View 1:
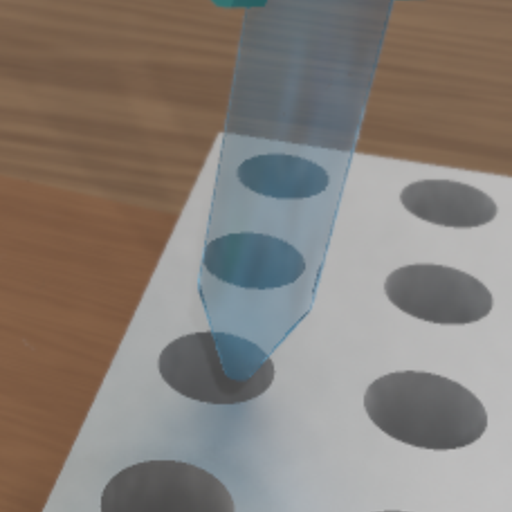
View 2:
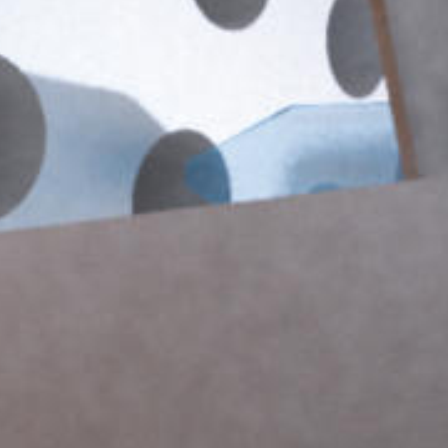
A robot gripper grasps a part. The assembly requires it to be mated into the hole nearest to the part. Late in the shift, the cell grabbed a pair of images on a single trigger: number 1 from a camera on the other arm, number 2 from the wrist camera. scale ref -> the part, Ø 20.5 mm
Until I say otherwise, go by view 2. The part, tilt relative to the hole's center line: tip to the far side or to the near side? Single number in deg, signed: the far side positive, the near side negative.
0

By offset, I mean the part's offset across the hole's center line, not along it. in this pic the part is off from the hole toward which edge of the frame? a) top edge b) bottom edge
a

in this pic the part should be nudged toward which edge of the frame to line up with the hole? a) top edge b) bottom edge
b

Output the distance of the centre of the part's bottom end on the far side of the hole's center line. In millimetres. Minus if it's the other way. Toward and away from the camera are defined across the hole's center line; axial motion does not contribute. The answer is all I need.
+1.6

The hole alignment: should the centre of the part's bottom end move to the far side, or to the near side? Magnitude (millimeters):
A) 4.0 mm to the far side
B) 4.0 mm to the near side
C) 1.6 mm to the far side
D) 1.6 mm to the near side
D

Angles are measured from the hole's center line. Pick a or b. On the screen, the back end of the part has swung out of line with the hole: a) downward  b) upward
b
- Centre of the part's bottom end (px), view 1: (237, 371)
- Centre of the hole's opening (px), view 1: (216, 366)
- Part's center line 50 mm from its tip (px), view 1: (292, 125)
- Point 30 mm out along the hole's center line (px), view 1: (233, 228)
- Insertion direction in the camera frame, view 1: [-0.02, 0.75, 0.66]
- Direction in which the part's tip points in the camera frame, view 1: [-0.07, 0.74, 0.67]
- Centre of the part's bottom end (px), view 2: (196, 174)
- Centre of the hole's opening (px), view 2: (184, 200)
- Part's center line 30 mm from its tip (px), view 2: (367, 174)
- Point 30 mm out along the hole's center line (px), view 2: (354, 213)
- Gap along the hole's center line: 0.5 mm
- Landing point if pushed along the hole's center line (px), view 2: (193, 174)
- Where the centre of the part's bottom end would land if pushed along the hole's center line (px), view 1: (237, 374)

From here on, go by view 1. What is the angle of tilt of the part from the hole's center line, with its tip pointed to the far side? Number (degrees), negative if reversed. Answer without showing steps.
0

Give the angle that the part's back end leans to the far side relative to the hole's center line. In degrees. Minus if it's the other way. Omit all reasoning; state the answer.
0

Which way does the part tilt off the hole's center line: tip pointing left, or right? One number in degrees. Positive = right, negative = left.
-3
